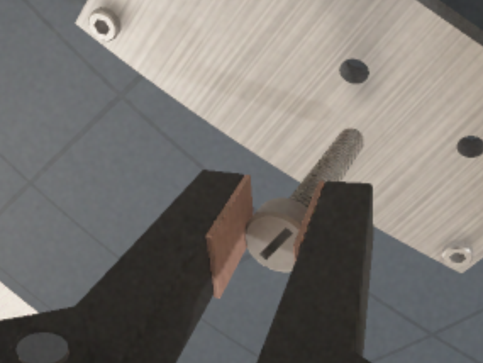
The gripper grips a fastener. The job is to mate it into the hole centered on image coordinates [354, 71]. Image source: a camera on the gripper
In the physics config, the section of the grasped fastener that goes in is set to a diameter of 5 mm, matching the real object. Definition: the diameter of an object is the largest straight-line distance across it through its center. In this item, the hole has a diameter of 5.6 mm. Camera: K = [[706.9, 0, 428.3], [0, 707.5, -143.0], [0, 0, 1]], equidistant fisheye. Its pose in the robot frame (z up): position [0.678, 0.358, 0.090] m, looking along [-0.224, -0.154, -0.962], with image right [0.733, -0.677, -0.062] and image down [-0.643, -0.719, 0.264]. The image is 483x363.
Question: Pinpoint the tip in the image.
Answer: (351, 139)
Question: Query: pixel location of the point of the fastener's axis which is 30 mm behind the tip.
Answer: (299, 212)
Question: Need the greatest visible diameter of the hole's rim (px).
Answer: 30 px
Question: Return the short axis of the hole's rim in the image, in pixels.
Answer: 25 px
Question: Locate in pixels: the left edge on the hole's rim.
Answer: (339, 67)
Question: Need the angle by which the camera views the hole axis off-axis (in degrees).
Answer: 34°
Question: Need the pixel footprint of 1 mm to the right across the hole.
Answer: 5.4
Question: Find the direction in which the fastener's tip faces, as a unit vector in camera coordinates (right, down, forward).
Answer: [0.15, 0.02, 0.99]
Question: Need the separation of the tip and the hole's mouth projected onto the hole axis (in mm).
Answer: 7.8 mm
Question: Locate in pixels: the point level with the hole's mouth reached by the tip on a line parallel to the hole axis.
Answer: (358, 115)
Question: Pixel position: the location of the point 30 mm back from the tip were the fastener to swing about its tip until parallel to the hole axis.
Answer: (321, 259)
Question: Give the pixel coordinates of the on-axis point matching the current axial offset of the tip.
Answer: (347, 95)
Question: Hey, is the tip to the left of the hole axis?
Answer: No
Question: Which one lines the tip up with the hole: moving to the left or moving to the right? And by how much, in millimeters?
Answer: Left, 2.9 mm
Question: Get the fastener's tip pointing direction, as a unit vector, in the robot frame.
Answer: [-0.12, -0.27, -0.96]
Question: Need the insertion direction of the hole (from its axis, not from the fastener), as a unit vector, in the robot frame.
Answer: [0.00, 0.00, -1.00]
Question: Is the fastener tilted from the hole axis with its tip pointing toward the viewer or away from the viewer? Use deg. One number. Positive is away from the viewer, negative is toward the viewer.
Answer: 14
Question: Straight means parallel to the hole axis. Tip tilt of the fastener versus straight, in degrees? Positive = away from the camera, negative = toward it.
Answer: +14°
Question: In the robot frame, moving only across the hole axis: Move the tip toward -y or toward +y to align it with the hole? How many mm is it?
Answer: +y, 7.6 mm
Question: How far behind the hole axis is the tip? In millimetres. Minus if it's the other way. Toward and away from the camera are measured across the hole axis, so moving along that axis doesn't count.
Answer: 9.6
